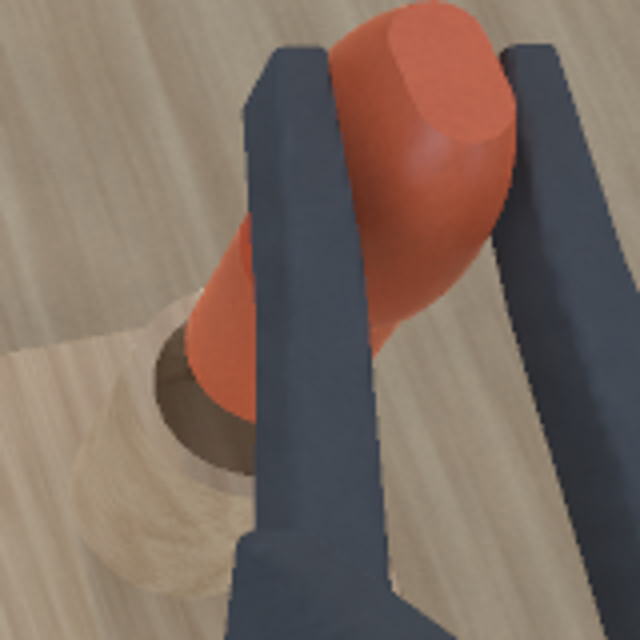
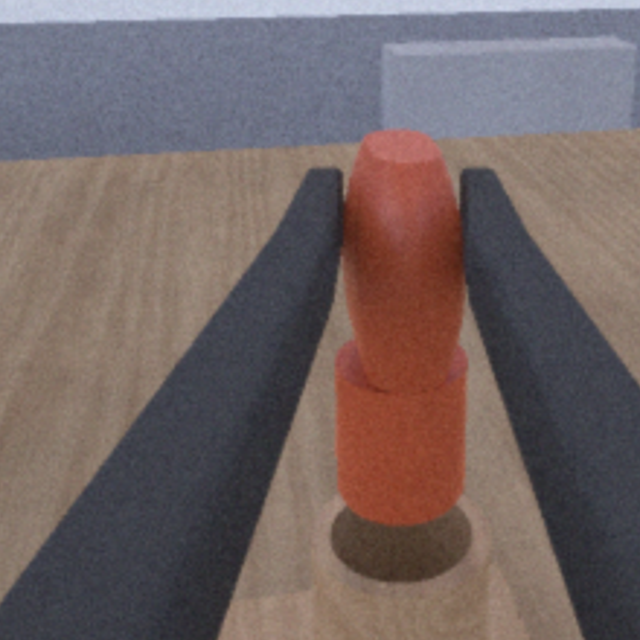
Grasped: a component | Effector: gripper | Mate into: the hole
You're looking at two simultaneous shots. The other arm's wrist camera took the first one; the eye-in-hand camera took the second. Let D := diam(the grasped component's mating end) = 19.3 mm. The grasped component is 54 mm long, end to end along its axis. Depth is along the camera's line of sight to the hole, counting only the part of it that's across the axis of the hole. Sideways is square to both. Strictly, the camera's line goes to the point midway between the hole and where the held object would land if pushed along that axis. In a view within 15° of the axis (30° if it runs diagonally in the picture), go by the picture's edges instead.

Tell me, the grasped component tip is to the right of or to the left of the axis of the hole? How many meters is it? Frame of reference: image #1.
0.000 m
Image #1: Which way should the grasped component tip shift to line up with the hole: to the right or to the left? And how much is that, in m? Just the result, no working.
0.000 m
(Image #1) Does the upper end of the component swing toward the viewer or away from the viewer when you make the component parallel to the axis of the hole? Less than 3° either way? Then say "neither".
neither
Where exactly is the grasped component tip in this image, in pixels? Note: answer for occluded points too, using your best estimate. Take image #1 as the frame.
[268, 353]
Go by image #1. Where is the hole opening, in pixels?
[248, 390]
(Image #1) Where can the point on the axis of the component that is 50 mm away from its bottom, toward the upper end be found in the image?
[434, 96]
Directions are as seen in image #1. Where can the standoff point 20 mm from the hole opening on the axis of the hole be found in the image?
[303, 305]
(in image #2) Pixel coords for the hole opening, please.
[401, 532]
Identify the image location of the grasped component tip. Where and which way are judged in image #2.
[401, 486]
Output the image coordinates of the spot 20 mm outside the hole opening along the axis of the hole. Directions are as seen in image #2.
[401, 420]
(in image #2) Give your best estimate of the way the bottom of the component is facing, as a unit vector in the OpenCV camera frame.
[-0.01, 0.95, 0.32]
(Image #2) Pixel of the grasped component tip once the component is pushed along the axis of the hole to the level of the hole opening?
[400, 530]
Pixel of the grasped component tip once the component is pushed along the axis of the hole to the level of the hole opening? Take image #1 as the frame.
[246, 386]
